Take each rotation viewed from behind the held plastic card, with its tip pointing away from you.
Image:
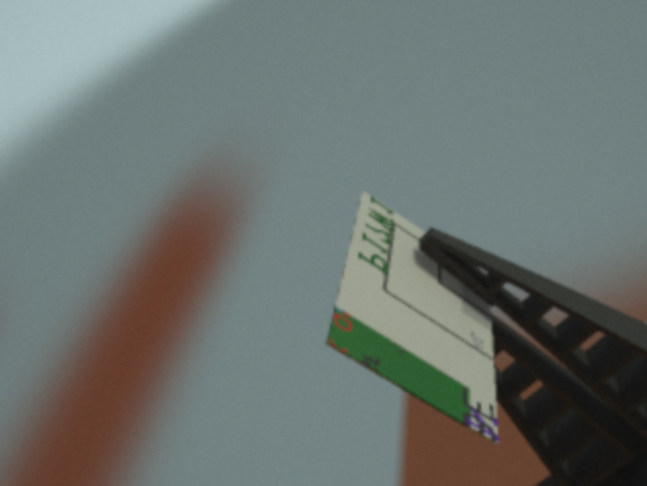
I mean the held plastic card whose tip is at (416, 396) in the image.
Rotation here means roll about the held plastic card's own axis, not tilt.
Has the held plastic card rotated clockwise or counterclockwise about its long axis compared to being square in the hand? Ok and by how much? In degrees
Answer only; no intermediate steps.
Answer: Clockwise, 5°
